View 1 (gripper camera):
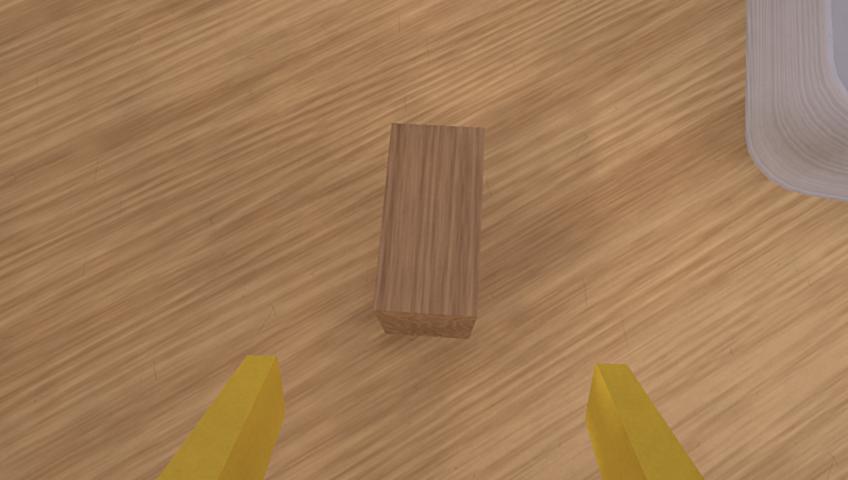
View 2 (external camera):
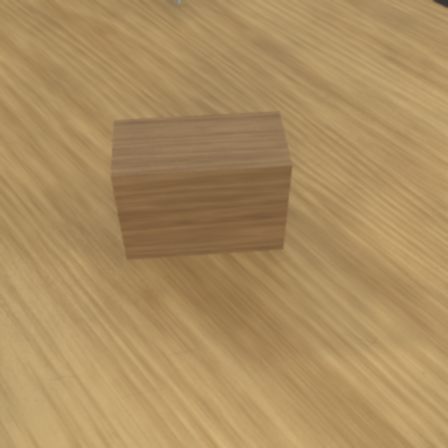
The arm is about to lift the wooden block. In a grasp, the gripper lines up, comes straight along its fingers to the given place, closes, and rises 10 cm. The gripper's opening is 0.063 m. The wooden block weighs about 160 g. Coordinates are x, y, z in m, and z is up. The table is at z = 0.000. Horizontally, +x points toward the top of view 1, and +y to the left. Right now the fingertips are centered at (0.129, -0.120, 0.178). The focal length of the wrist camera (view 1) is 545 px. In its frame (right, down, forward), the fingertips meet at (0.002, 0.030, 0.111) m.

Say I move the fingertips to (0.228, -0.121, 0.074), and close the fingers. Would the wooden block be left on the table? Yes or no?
Yes

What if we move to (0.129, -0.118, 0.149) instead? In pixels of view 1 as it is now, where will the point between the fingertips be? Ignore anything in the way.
(429, 394)

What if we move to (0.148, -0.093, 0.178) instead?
(311, 293)
